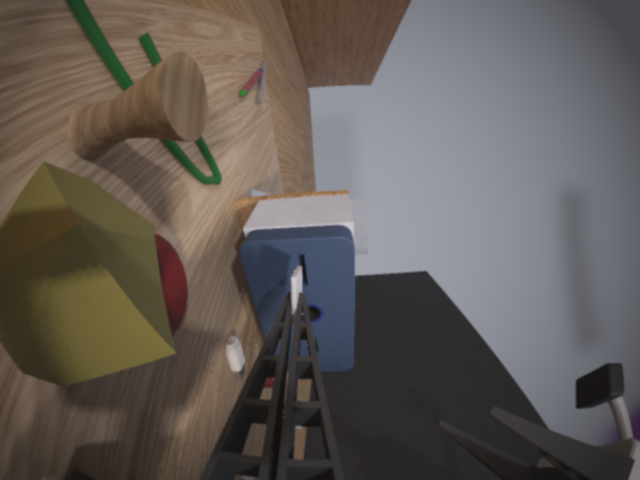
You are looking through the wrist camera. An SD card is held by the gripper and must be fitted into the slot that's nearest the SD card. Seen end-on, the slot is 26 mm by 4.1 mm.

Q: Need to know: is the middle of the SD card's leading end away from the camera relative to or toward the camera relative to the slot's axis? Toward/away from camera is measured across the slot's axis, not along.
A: toward

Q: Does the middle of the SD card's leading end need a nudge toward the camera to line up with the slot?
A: no

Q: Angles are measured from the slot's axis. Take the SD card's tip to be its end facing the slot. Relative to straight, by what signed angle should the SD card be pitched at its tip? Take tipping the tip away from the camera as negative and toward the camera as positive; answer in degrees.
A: +27°

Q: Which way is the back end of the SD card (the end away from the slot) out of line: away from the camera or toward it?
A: Toward it

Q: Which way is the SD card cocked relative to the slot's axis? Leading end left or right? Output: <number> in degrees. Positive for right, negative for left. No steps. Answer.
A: 3

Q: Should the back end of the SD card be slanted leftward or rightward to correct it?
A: It should be slanted rightward.

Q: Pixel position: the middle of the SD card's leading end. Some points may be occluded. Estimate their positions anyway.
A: (300, 286)

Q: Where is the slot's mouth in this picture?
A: (303, 271)

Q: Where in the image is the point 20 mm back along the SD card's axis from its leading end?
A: (296, 296)

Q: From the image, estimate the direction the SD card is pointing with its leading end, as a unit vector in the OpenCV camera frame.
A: [0.01, -0.07, 1.00]

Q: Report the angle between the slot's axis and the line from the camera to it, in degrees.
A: 38°

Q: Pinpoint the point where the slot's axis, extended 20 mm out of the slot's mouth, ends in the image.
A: (300, 291)

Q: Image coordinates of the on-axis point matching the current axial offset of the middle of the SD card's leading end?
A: (300, 292)

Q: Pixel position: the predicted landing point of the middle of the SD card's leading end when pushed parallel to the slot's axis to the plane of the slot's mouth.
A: (302, 265)

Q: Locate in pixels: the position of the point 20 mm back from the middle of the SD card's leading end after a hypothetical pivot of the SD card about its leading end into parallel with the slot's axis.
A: (296, 311)

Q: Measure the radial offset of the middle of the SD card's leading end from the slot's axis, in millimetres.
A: 4 mm
